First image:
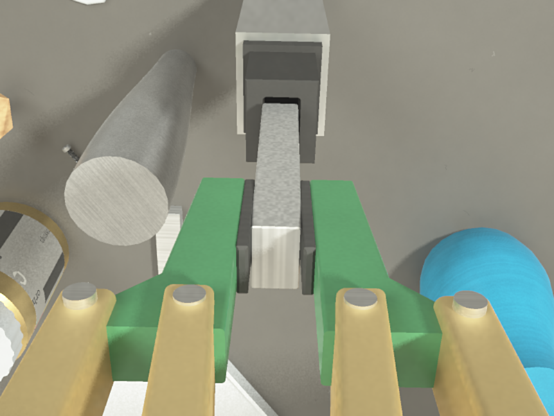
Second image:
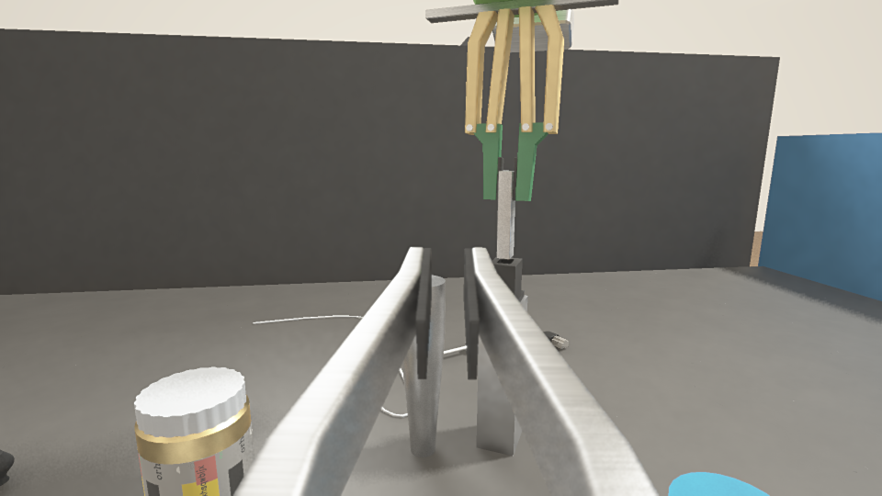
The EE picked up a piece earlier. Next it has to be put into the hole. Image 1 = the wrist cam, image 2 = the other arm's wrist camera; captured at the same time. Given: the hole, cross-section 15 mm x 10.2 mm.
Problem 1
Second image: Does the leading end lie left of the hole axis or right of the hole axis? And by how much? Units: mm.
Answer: Left, 0.4 mm

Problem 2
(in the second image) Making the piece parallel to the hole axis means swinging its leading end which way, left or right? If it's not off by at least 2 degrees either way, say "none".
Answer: none

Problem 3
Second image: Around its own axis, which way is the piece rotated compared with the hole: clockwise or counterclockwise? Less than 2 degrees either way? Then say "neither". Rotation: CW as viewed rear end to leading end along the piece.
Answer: neither
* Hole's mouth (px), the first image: (281, 123)
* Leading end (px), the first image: (279, 128)
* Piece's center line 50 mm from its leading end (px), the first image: (276, 230)
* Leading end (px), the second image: (505, 256)
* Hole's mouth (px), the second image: (505, 261)
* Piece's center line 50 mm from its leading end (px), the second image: (507, 185)
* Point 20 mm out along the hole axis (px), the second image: (506, 233)
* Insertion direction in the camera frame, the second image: [0.00, 0.98, 0.21]
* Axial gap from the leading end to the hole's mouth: 3.0 mm
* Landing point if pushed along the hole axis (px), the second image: (505, 261)
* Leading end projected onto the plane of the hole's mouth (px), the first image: (279, 123)
